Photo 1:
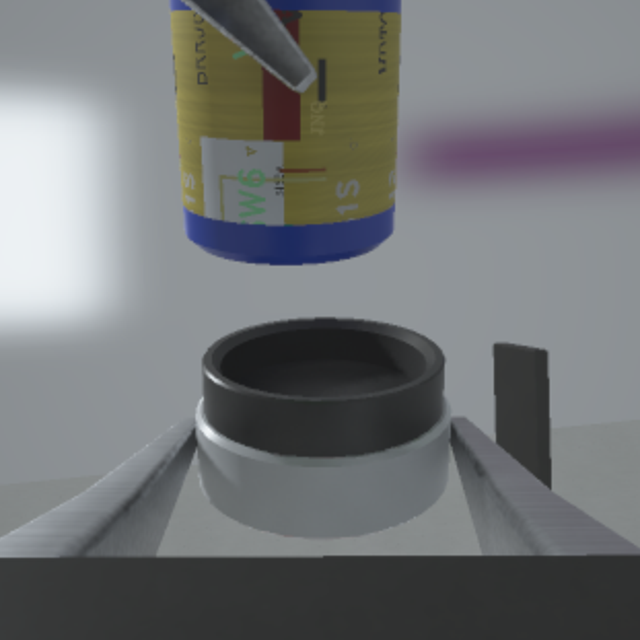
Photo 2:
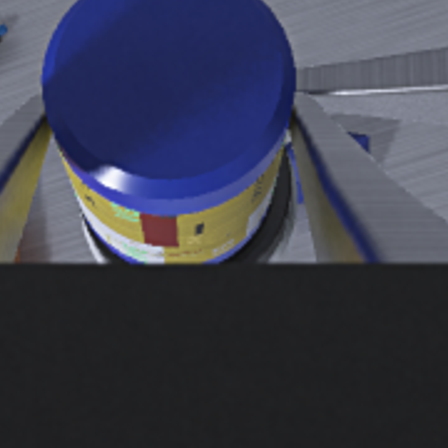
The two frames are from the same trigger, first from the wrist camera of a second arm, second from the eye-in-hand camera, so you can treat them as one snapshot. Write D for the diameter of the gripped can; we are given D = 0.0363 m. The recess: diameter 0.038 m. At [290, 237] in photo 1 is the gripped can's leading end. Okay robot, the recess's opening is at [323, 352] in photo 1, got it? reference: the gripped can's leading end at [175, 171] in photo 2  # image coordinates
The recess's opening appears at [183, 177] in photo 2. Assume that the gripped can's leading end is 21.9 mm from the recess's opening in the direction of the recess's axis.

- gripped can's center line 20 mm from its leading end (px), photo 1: [288, 121]
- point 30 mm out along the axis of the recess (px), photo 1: [322, 190]
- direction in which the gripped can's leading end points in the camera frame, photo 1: [-0.01, 0.94, 0.33]
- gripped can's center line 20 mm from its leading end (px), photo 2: [172, 132]
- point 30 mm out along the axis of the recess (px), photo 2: [167, 125]
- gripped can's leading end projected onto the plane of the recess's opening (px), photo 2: [185, 205]
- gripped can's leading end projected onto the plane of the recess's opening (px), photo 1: [292, 354]
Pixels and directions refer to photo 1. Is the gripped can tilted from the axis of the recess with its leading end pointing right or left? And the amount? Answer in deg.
0.2 degrees left
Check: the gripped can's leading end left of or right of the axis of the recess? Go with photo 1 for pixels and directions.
left
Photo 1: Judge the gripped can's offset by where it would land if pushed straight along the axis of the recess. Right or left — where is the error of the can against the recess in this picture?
Left
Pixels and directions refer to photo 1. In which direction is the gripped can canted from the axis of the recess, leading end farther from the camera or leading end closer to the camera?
farther
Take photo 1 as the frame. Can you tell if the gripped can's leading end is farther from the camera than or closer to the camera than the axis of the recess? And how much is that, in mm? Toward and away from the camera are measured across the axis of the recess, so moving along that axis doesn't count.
0.8 mm closer
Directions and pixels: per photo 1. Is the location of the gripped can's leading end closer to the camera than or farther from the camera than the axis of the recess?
closer
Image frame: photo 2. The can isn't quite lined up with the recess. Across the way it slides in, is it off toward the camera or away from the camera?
toward
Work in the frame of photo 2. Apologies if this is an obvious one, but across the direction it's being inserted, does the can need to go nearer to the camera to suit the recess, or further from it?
further
